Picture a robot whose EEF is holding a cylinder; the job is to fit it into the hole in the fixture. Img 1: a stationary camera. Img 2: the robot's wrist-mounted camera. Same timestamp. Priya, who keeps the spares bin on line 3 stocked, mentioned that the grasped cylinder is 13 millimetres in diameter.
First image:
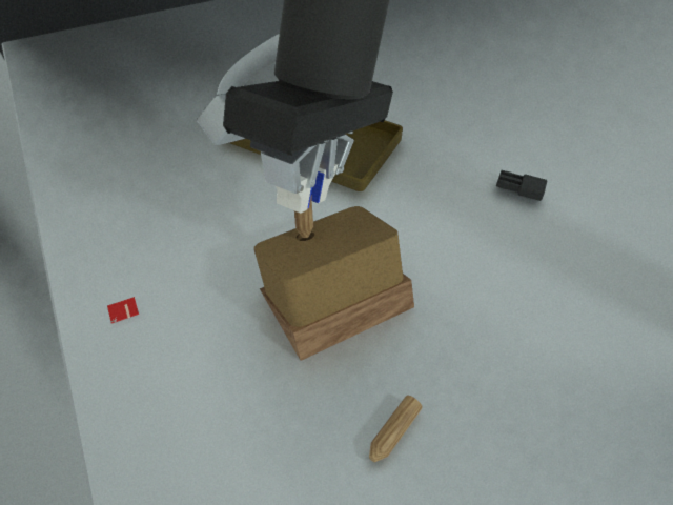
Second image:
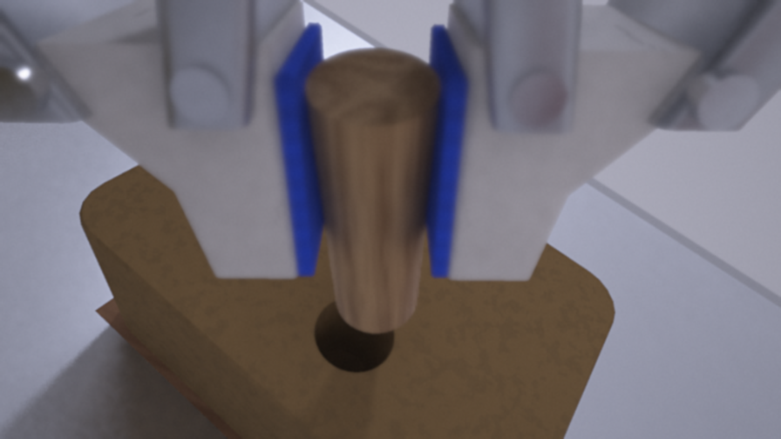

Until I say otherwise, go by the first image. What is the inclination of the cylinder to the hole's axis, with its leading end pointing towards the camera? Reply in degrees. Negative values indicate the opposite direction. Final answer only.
9

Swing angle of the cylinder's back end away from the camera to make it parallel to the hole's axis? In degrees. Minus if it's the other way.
-9

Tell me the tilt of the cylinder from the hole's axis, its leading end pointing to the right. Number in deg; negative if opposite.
-8

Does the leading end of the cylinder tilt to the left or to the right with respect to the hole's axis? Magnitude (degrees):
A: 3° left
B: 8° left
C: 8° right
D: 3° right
B

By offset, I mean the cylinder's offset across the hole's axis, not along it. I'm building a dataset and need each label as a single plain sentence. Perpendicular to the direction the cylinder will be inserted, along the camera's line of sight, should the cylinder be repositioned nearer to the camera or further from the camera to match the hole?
It should be repositioned further from the camera.

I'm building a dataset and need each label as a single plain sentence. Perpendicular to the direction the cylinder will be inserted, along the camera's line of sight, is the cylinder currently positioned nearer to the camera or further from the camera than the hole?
It is positioned nearer to the camera.
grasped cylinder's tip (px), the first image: (305, 236)
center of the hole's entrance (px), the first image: (305, 236)
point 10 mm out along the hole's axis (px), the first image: (302, 224)
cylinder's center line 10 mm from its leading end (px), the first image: (304, 223)
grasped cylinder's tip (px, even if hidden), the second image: (376, 319)
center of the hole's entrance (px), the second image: (355, 332)
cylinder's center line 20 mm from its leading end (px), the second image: (375, 250)
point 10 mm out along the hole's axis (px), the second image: (365, 304)
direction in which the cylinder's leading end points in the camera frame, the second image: [-0.01, 0.64, 0.76]
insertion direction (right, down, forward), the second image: [-0.22, 0.62, 0.76]
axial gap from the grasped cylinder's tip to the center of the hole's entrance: 1.5 mm
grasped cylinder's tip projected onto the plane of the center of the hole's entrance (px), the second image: (375, 323)
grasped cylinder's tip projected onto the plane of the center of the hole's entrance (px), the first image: (305, 238)

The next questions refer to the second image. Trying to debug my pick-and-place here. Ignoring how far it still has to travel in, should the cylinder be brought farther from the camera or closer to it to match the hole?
Closer

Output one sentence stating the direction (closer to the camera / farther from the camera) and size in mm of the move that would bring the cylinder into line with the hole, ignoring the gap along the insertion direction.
Move it 3.1 mm closer to the camera.
